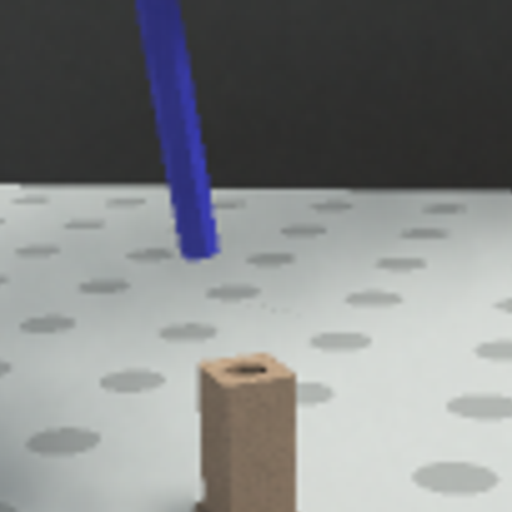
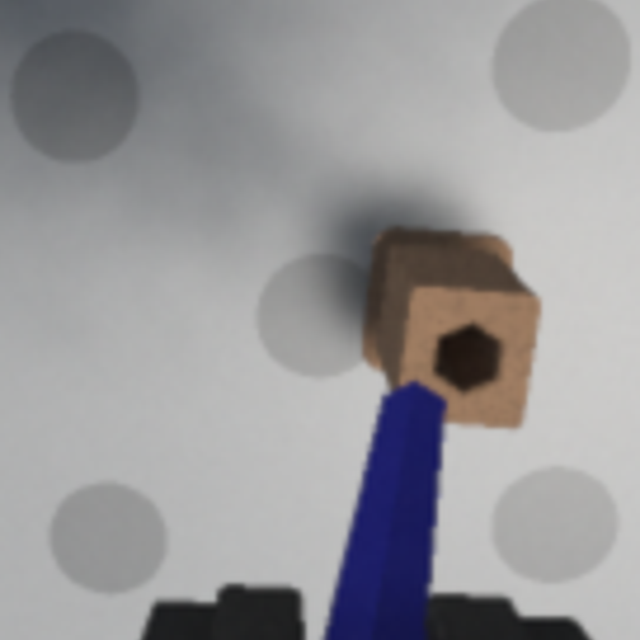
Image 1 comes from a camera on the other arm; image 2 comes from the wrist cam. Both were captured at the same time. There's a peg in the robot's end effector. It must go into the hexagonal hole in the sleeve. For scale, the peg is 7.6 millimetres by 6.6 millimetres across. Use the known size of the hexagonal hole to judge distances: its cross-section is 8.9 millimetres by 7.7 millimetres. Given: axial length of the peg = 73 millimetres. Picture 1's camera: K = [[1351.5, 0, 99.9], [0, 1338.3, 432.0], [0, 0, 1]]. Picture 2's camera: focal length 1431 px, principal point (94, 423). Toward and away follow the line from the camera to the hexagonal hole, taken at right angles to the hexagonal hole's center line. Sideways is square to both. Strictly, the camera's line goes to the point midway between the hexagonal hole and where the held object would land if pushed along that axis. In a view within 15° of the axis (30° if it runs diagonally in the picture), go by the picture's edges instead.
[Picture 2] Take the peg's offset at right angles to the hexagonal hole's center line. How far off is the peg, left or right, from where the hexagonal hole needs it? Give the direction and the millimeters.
8.0 mm left
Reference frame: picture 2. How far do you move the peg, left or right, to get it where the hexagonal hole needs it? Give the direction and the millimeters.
8.0 mm right
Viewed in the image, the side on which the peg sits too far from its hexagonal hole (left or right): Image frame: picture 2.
Left
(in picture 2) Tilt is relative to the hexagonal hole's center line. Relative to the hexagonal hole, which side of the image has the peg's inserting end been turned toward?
Right
